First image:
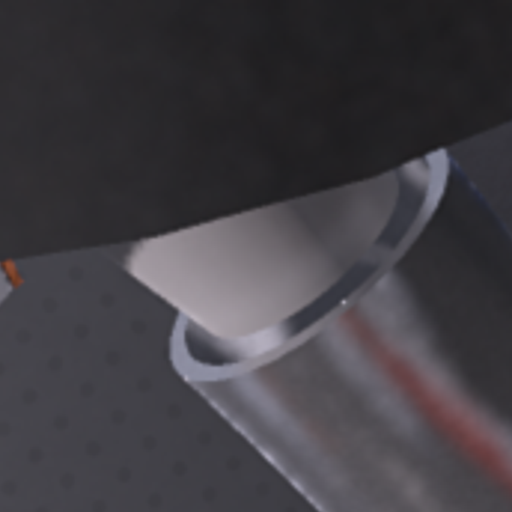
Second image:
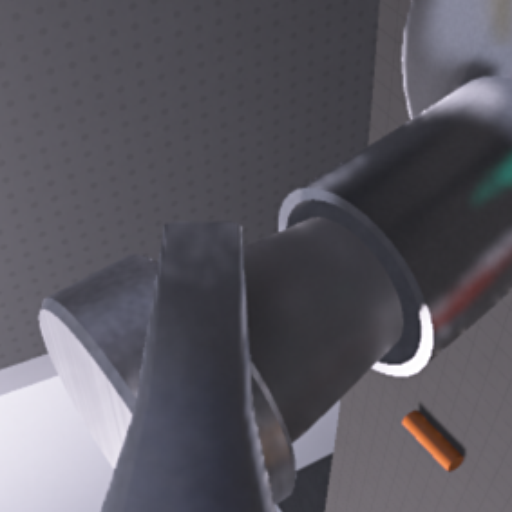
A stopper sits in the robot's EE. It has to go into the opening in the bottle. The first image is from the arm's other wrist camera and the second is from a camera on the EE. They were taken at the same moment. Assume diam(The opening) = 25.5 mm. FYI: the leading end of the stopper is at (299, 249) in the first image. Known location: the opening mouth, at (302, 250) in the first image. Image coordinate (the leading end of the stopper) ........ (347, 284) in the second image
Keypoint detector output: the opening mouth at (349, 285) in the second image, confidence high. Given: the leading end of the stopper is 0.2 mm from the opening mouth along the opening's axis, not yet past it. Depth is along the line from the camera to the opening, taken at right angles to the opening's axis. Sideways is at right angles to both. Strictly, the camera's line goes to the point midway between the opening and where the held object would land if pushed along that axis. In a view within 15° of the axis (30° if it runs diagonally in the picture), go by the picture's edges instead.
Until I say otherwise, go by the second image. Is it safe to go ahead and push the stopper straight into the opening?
Yes. It's lined up and straight, so slide it straight in.
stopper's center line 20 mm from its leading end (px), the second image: (223, 366)
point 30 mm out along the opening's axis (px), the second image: (156, 411)
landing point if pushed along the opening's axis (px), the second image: (348, 284)
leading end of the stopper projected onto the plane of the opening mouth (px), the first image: (300, 250)
